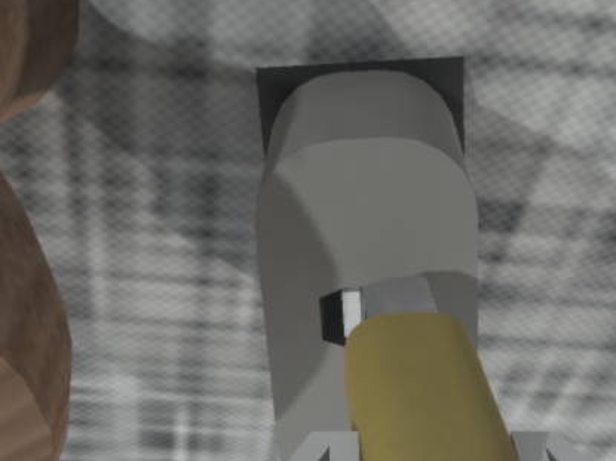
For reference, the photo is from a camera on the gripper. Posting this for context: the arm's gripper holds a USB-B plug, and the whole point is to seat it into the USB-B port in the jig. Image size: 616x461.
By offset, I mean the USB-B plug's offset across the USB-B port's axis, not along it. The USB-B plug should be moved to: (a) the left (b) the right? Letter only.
a
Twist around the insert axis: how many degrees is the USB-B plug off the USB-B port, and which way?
4°, clockwise
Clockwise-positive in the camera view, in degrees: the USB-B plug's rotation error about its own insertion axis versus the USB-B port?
4°
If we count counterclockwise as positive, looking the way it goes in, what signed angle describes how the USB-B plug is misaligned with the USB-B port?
-4°
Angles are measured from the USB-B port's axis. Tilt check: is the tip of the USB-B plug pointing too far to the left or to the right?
left
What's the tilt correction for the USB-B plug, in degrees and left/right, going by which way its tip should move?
5° right
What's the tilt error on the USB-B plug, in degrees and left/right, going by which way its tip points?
5° left
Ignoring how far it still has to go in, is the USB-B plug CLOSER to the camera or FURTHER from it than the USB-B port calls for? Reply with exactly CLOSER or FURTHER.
CLOSER
